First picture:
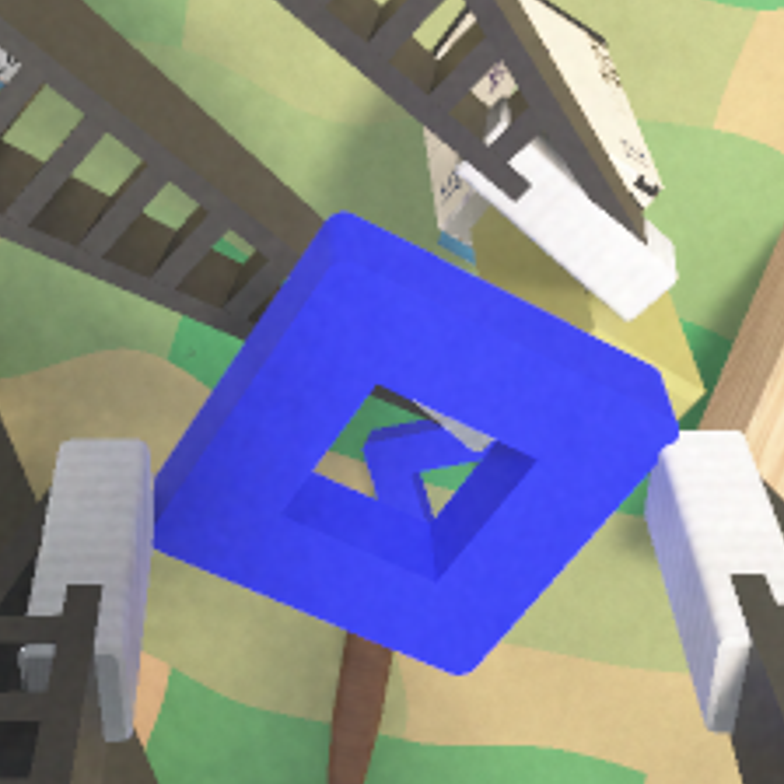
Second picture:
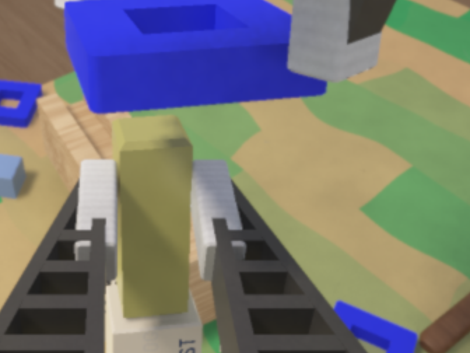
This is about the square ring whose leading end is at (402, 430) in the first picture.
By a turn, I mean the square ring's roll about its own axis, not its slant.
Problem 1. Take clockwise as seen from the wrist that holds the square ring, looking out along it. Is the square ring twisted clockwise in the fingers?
yes

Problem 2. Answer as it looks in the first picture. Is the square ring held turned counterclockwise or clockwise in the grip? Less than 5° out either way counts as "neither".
clockwise

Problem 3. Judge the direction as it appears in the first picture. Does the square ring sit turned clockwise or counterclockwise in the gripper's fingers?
clockwise
